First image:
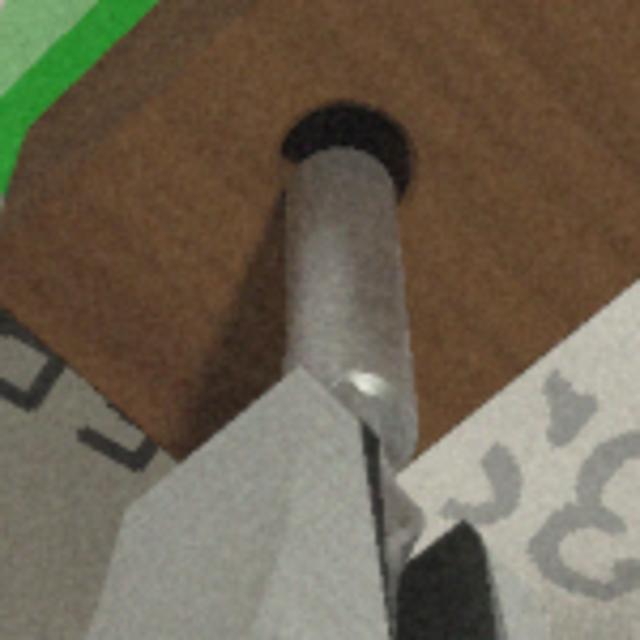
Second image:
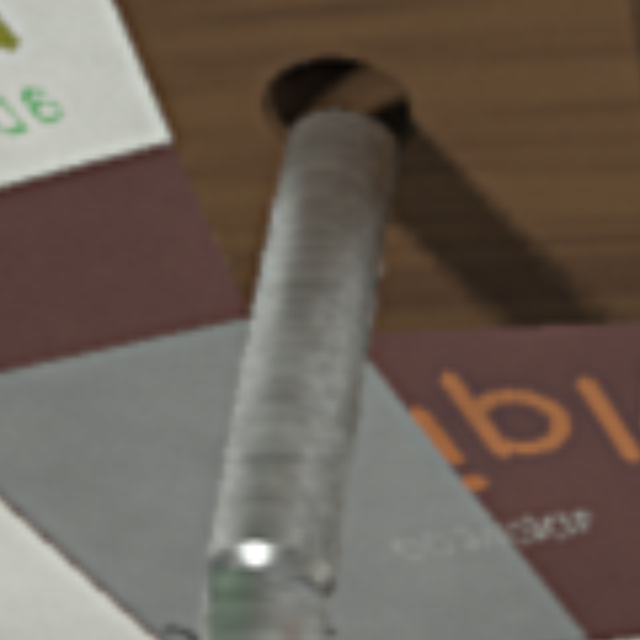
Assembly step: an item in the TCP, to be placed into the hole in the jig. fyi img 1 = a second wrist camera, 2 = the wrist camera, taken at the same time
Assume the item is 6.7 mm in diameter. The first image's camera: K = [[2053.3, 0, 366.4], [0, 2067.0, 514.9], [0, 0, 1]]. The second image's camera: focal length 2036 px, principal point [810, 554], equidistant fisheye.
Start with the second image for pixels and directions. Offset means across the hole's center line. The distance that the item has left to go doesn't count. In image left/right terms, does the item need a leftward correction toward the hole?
Yes
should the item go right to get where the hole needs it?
no
